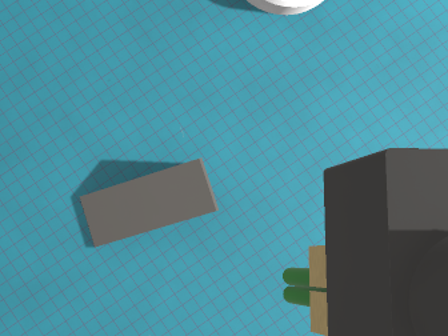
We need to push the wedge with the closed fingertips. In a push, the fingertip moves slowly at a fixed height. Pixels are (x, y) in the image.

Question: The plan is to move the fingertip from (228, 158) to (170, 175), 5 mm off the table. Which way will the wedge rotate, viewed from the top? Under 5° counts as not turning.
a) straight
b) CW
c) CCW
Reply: c
